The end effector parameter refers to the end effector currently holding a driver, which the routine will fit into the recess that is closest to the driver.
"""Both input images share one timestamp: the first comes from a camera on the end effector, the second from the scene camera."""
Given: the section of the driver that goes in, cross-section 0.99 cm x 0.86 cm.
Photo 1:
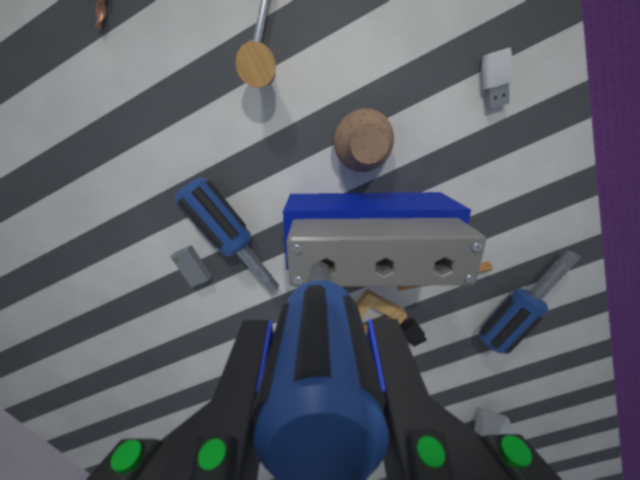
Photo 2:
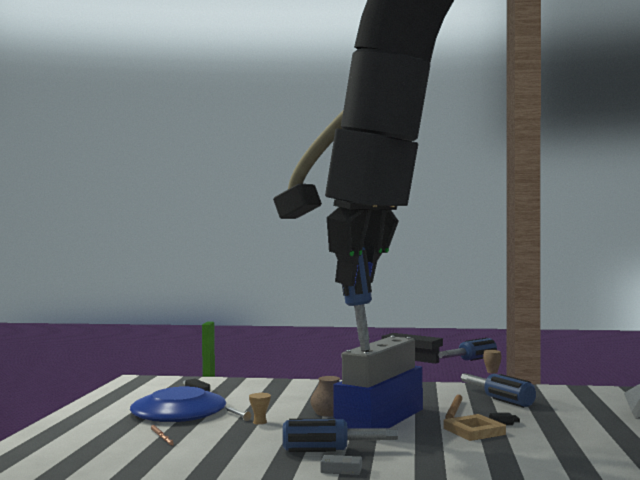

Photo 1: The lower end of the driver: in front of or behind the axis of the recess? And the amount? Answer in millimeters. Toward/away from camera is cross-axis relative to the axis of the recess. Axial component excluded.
0 mm

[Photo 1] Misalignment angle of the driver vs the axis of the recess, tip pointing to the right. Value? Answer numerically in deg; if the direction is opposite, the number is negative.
-0.4

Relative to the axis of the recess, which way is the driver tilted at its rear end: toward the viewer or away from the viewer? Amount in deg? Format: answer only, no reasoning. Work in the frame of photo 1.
9.0° toward

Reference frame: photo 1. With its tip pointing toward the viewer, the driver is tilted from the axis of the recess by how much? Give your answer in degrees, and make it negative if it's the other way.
-9.0

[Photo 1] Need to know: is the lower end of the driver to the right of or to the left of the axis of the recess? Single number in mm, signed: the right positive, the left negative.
-3

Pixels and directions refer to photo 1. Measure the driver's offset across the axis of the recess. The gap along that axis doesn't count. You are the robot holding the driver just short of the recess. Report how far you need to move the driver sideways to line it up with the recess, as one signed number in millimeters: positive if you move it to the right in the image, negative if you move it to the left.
+3 mm
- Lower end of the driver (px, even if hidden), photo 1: (319, 269)
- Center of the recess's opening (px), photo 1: (325, 268)
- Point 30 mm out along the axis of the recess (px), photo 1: (327, 302)
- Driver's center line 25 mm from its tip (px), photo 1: (319, 289)
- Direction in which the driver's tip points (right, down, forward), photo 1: [0.00, -0.24, 0.97]
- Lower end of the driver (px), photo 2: (365, 350)
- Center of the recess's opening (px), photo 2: (367, 350)
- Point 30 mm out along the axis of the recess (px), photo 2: (366, 319)
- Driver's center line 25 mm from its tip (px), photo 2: (361, 323)
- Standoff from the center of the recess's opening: 1 mm
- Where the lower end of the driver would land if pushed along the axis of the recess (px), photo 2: (365, 351)
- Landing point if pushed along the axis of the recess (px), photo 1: (319, 268)

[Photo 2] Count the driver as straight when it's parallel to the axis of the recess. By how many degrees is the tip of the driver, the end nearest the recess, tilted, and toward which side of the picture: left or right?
7.7° to the right
